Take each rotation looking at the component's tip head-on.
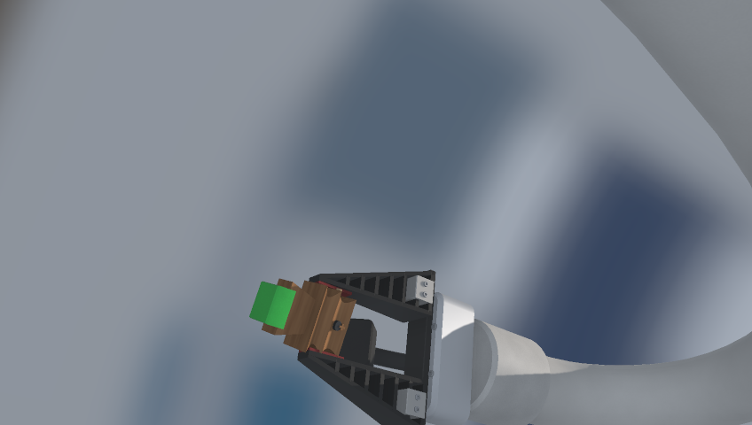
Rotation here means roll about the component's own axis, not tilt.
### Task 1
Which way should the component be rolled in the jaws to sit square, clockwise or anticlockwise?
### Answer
anticlockwise
